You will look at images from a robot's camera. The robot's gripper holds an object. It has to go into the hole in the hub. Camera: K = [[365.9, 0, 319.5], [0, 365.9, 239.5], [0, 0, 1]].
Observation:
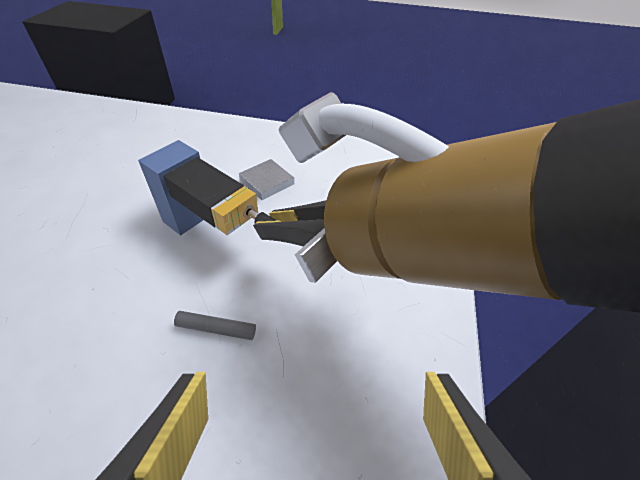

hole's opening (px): (248, 211)
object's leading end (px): (249, 212)
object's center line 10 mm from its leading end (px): (258, 218)
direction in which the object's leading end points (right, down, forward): [-0.78, -0.48, 0.40]
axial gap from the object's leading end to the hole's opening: 1 mm
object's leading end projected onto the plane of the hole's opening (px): (248, 211)
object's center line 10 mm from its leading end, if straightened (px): (258, 218)
